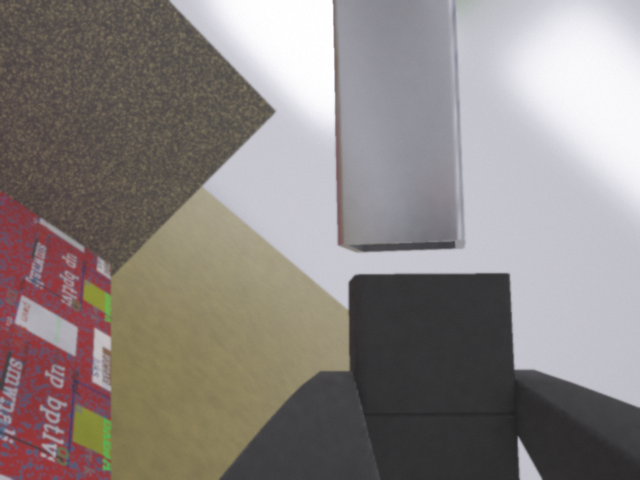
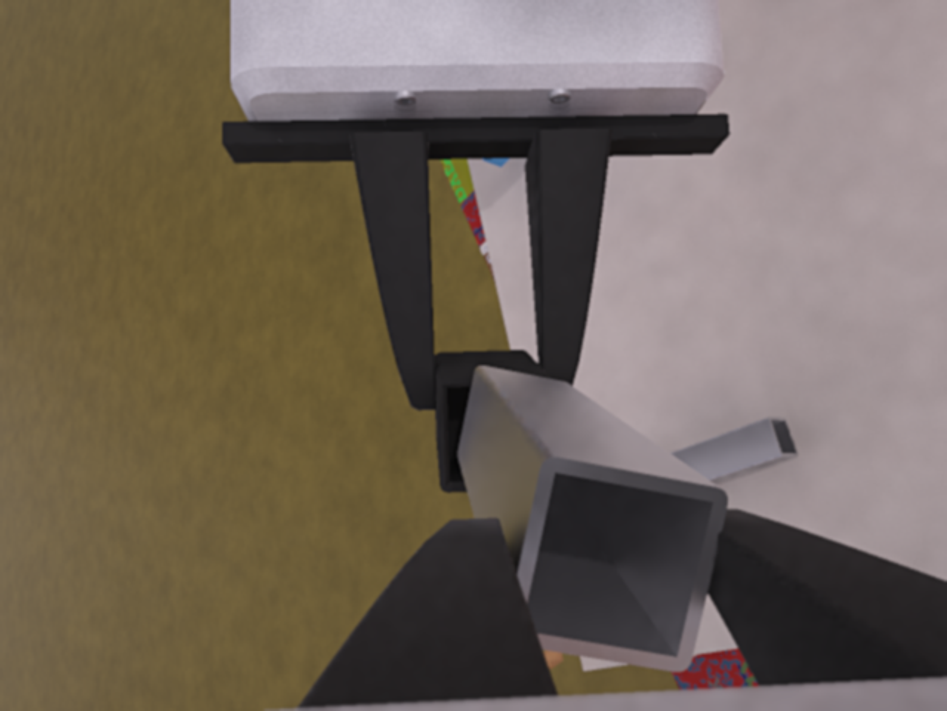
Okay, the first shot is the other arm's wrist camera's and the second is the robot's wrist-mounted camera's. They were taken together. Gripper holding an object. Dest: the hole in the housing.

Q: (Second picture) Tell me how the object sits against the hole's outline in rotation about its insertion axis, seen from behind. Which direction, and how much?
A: Clockwise, 13 degrees
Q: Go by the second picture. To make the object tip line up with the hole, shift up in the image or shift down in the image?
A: down
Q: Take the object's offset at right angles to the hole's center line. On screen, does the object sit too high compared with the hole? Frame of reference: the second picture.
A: Yes
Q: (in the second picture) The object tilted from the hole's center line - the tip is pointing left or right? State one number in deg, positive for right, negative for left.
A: -1
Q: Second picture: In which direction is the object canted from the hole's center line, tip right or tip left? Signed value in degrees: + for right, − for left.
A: -1
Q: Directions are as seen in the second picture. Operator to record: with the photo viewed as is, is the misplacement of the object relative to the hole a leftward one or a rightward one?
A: Rightward
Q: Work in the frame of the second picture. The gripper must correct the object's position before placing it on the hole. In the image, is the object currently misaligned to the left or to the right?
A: To the right
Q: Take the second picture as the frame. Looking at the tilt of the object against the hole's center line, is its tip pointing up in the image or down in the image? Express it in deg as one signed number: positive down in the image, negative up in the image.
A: 2
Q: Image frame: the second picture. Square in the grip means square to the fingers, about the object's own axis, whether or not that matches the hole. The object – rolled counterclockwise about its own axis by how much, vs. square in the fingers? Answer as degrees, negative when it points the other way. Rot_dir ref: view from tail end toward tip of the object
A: -13
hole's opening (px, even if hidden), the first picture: (420, 278)
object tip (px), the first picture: (404, 247)
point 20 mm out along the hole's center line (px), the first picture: (417, 167)
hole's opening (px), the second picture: (496, 434)
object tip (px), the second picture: (514, 421)
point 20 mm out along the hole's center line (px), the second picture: (506, 458)
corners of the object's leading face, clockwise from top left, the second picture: (476, 364), (571, 383), (551, 478), (456, 460)
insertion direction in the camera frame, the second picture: [-0.06, -0.13, 0.99]
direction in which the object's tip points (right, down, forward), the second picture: [-0.07, -0.09, 0.99]
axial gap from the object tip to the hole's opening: 5.2 mm
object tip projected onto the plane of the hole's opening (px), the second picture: (511, 416)
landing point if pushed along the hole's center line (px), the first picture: (405, 277)
